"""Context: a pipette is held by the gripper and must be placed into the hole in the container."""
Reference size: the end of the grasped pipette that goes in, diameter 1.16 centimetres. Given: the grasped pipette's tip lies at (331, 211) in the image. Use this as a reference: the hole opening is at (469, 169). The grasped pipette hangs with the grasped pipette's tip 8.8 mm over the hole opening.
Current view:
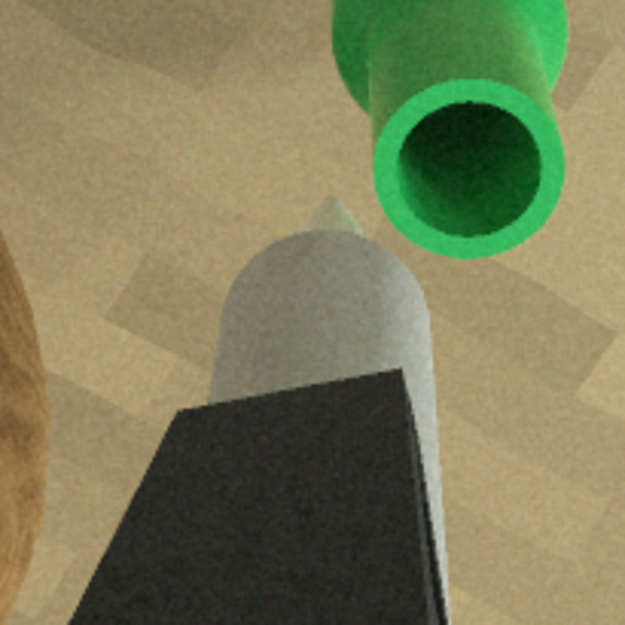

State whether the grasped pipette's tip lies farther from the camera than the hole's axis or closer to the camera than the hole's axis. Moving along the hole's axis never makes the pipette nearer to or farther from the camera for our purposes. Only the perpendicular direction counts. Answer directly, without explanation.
closer
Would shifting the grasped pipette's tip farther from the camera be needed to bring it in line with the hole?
yes
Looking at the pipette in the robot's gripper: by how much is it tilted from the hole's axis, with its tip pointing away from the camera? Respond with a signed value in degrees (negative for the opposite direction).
+6
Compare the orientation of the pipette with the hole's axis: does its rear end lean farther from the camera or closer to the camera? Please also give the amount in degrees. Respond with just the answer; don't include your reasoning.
closer, 6°
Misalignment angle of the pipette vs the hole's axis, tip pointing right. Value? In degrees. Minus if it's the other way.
0
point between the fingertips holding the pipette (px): (336, 594)
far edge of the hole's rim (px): (473, 237)
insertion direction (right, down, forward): [-0.02, -0.26, 0.97]
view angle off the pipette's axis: 17°
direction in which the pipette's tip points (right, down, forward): [-0.01, -0.16, 0.99]
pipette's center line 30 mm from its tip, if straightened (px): (331, 385)
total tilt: 6°
